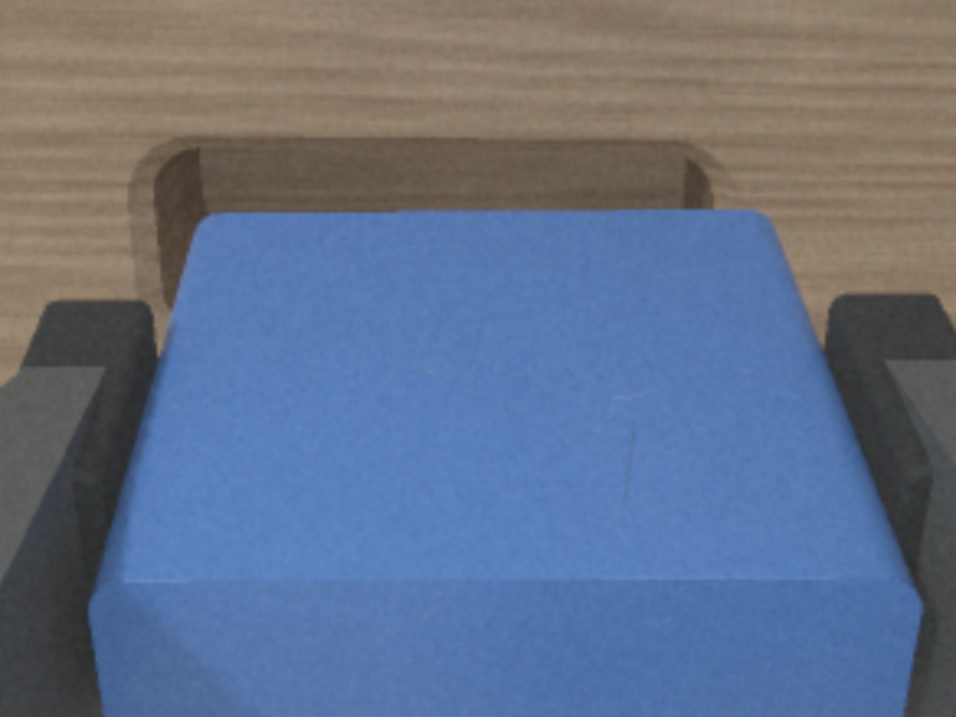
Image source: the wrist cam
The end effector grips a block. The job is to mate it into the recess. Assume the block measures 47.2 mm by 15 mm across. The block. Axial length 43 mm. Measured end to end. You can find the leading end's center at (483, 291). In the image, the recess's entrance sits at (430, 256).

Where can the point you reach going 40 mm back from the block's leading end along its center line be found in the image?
(499, 636)
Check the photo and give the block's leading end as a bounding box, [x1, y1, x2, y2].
[191, 208, 778, 368]
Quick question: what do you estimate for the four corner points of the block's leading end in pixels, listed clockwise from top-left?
(191, 213), (778, 208), (762, 365), (206, 368)
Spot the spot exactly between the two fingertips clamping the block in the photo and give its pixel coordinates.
(488, 399)
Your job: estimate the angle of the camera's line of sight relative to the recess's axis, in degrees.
27°
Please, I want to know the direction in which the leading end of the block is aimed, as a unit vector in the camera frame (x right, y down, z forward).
[0.02, -0.47, 0.88]
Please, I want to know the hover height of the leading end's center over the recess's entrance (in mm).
15.2 mm
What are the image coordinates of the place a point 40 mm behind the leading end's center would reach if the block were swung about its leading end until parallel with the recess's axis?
(472, 604)
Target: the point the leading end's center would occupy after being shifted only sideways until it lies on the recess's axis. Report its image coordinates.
(421, 337)
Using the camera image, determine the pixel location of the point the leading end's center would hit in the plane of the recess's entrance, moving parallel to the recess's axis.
(486, 213)
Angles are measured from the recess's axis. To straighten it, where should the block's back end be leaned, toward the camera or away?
It should be leaned toward the camera.
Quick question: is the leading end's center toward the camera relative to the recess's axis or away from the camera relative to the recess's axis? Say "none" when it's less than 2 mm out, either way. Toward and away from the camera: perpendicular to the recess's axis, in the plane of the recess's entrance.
Toward
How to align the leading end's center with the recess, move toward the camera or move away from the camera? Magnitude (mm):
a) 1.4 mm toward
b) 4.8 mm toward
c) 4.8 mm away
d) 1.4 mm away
c
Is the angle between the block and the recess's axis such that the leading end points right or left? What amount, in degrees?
Left, 3°
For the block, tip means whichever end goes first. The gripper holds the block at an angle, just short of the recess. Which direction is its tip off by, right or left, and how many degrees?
Left, 3 degrees
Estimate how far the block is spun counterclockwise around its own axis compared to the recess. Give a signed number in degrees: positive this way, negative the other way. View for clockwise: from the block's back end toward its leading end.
0
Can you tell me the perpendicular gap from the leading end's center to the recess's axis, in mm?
6.8 mm
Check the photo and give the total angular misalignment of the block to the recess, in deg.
4°
